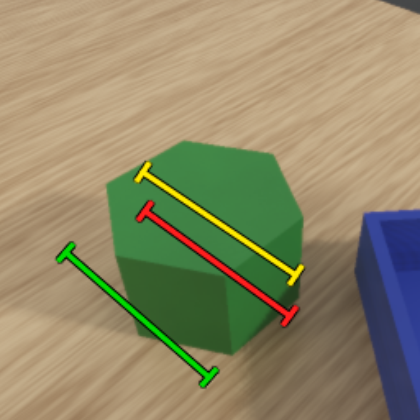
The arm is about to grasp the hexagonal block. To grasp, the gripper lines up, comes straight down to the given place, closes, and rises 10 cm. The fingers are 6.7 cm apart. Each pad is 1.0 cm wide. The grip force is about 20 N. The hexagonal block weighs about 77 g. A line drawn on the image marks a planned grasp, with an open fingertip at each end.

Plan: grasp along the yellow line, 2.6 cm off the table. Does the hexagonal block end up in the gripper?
Yes
